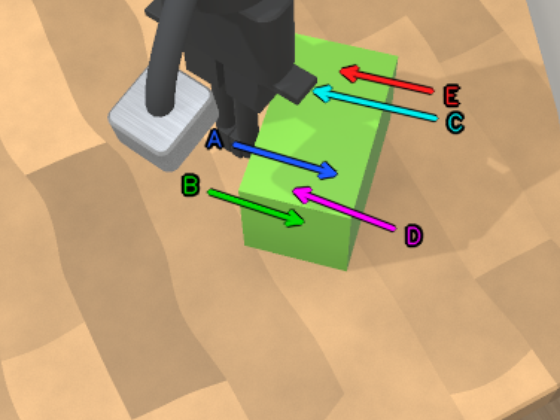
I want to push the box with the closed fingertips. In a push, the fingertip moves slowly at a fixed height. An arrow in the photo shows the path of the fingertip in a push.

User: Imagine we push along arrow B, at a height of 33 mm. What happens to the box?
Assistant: It slides, and turns counterclockwise by about 30° (seen from above).
